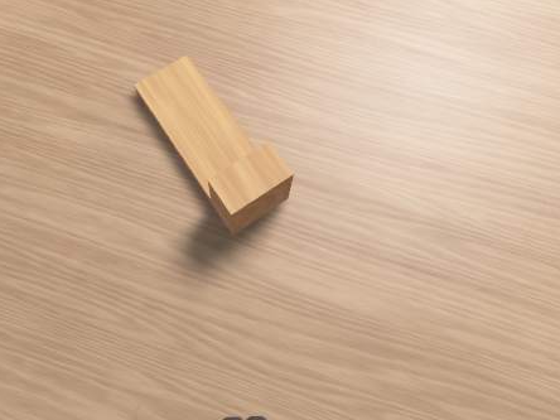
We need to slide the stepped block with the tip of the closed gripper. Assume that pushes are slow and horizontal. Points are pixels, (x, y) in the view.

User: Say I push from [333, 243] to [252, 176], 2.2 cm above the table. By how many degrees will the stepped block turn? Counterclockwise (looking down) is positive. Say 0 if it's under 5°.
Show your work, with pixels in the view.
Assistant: In the view, it goes mostly left.
The center of mass is at [225, 158].
The push's line passes through the center of mass.
Pushing left, through the center of mass, slides it with almost no turn.
Answer: 0
